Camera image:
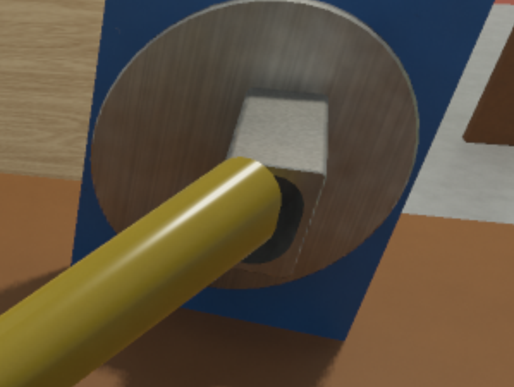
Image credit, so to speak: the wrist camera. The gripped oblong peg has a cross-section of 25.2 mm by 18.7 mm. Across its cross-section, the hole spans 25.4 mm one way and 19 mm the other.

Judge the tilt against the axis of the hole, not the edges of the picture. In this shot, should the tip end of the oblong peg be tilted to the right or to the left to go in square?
It should be tilted to the left.
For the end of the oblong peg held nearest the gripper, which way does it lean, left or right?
left
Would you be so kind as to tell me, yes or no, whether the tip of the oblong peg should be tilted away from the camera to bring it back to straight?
Yes
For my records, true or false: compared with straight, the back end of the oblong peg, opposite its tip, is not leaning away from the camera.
False
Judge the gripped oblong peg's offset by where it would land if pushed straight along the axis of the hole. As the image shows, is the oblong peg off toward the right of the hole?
No
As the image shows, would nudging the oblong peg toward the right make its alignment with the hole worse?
No
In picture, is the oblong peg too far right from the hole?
No
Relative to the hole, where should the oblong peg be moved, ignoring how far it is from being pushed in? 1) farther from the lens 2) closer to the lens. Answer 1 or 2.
1
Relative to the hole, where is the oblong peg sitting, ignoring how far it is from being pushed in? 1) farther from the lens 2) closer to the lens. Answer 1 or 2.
2
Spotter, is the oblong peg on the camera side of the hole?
Yes
